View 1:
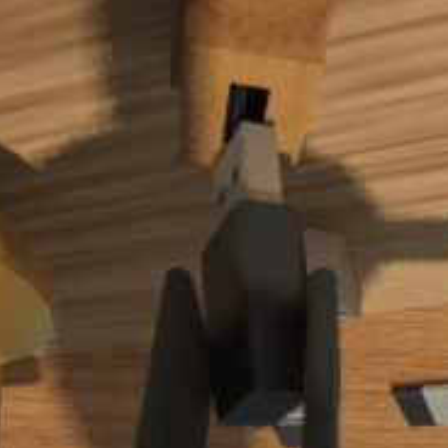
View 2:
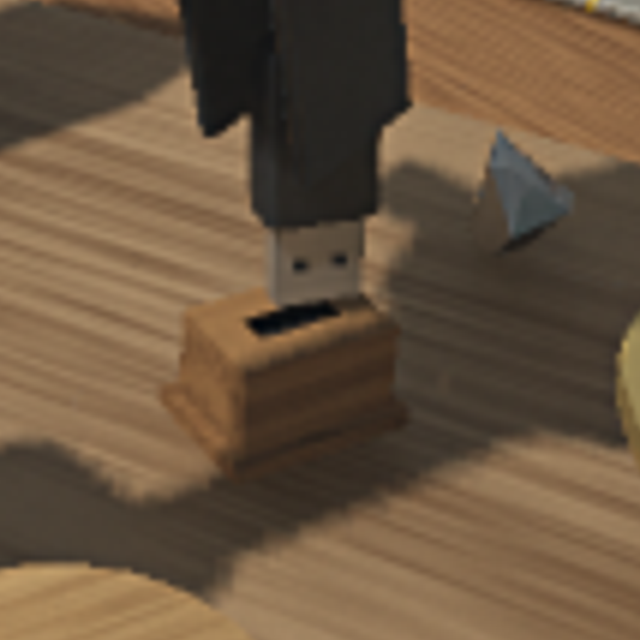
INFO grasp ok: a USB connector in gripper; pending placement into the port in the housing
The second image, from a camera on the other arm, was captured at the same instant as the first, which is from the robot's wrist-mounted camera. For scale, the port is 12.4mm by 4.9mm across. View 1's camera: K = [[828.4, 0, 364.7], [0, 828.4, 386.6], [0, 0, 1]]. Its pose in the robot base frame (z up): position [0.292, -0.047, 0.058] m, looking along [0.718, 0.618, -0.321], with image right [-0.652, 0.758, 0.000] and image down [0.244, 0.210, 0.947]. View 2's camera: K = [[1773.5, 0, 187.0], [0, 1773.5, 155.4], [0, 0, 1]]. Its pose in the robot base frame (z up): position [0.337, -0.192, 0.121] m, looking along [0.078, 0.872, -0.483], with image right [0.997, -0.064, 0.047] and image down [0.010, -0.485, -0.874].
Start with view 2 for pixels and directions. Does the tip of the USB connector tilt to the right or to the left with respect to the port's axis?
right

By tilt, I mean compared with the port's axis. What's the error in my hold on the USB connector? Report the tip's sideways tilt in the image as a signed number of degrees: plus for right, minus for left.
5°

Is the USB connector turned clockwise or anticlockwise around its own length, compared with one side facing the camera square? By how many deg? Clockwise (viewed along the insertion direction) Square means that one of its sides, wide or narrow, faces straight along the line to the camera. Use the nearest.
Unclear from this view: probably between 15° anticlockwise and 43° anticlockwise. A closer look or another angle would help.

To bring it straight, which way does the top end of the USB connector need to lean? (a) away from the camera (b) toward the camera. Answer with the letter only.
b

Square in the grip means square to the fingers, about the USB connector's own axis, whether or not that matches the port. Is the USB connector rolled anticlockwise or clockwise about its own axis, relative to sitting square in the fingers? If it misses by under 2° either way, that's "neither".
clockwise

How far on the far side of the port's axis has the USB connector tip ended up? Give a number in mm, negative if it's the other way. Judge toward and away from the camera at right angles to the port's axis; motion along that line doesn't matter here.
+2

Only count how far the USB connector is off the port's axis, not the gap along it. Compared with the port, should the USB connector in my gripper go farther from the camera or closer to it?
It should go closer to the camera.

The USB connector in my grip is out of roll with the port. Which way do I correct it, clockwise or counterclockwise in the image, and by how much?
Counterclockwise, by 15°.

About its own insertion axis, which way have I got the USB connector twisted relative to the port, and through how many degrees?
Clockwise, through 15 degrees.
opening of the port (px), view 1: (245, 117)
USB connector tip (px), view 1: (242, 150)
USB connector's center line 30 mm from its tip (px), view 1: (260, 366)
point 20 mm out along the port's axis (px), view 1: (237, 258)
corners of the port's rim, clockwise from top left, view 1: (229, 82), (270, 88), (258, 148), (221, 143)
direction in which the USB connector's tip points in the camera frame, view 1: [-0.12, -0.94, 0.31]
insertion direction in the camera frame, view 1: [0.00, -0.95, 0.32]
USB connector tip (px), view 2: (314, 294)
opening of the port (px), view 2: (291, 317)
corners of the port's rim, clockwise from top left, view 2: (241, 320), (320, 296), (341, 315), (261, 339)
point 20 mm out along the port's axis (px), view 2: (303, 185)
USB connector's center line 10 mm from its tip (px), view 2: (314, 225)
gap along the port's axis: 3 mm
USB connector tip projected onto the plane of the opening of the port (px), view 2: (312, 310)
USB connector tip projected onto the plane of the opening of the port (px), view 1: (243, 133)
